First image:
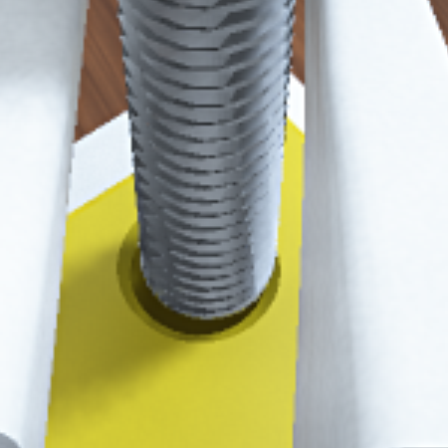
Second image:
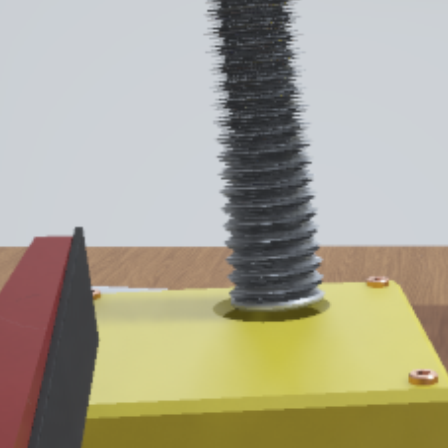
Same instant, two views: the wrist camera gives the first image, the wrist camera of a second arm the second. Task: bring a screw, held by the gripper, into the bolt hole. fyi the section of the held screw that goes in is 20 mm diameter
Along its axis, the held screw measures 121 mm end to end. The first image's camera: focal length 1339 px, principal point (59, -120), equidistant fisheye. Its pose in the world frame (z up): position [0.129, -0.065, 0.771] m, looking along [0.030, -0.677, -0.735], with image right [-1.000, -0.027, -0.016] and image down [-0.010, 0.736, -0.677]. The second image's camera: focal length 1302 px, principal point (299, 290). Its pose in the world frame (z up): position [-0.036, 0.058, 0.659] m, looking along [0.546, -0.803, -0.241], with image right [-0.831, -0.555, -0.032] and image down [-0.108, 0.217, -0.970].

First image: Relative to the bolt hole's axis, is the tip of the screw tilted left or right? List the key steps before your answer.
Tip at (207, 262)
50 mm back along its center line: (207, 64)
If it were straight, that would be at (239, 71)
The difference has a component of 33.2 px left
At about 8.57 px/mm, that's 33.2 / 8.57 = 3.9 mm
Its tail end leans asin(3.9 / 50) = 4° that way, so its tip points right
Answer: right
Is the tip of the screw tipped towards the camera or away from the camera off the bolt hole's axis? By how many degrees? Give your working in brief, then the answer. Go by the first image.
If it were straight, the screw would be seen about 27° from end-on
It's seen about 28° from end-on
Its tail end leans 28 - 27 = 1° away from the camera, so its tip points towards the camera
Answer: towards, 1 degree
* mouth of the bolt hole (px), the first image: (199, 267)
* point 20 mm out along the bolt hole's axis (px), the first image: (209, 202)
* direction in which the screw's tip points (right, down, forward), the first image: [0.09, 0.69, 0.72]
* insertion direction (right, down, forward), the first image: [0.02, 0.68, 0.74]
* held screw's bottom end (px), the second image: (277, 302)
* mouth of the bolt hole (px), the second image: (271, 306)
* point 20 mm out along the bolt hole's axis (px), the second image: (267, 210)
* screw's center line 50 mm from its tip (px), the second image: (256, 55)
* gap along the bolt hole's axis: 0.9 mm
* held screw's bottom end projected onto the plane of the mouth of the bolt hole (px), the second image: (277, 306)
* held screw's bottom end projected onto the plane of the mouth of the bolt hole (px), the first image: (207, 265)
